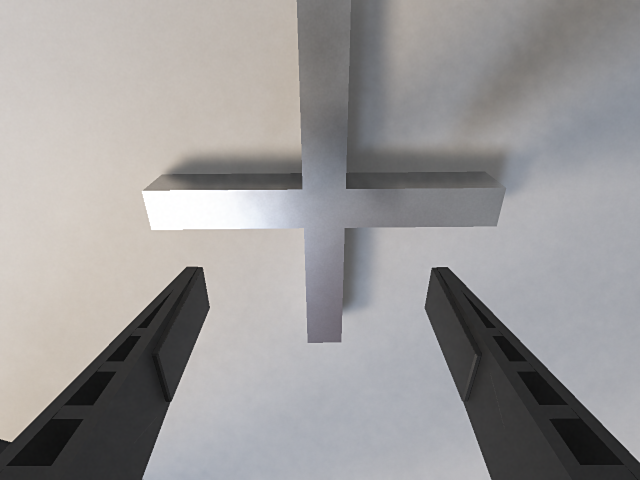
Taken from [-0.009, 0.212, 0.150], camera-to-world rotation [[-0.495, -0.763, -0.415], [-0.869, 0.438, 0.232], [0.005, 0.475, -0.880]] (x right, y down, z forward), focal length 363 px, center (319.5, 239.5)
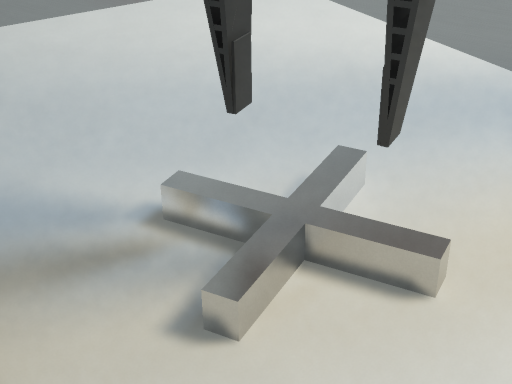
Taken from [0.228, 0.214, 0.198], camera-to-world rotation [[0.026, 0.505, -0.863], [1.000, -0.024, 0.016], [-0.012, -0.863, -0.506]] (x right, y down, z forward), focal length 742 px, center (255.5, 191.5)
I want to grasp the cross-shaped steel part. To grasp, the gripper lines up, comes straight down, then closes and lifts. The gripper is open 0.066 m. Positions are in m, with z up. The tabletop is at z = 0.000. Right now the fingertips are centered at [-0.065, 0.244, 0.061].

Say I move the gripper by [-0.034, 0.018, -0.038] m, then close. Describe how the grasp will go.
The fingers miss it, and close on air.
